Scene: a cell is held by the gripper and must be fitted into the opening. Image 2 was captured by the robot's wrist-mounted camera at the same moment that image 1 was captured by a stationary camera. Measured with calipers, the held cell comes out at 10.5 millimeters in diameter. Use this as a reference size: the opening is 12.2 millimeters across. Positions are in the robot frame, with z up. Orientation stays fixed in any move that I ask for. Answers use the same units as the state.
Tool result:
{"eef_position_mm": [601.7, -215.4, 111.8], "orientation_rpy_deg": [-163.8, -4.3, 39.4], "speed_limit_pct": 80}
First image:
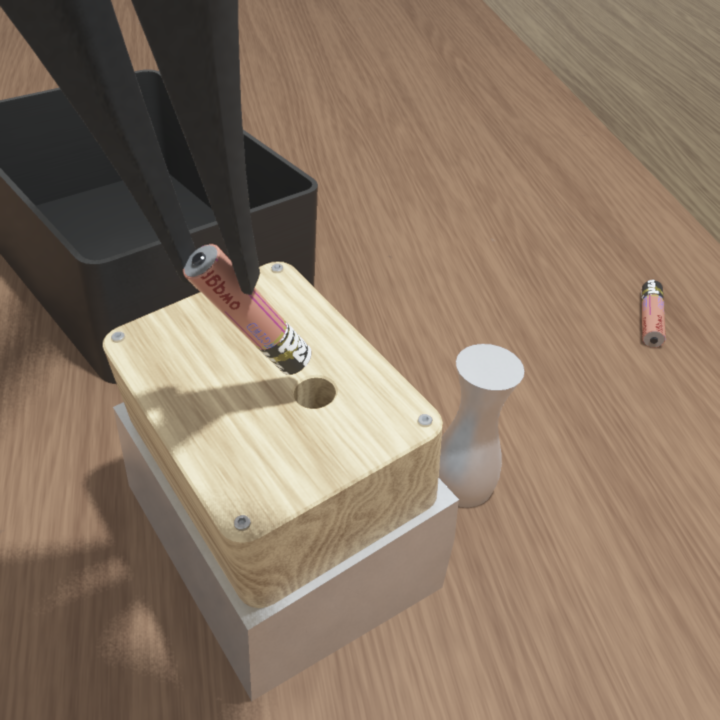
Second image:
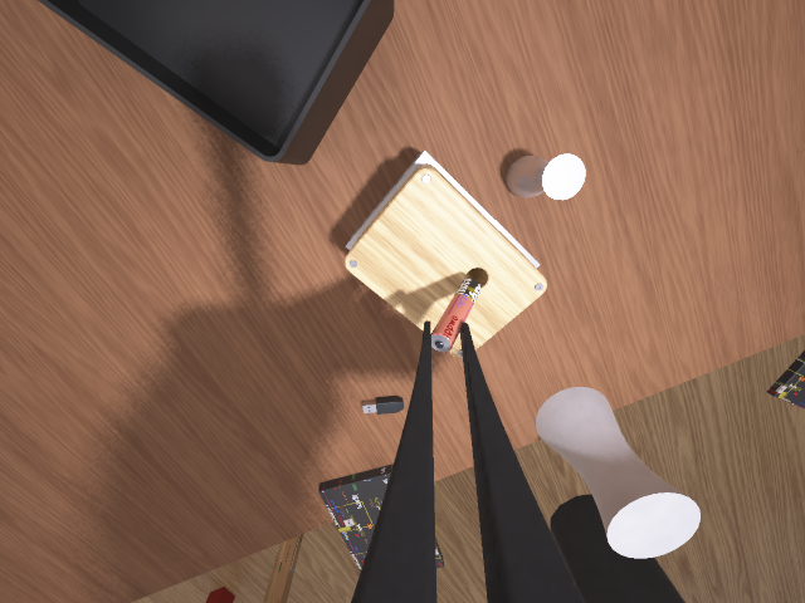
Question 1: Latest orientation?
[-163.8, -4.3, 39.4]
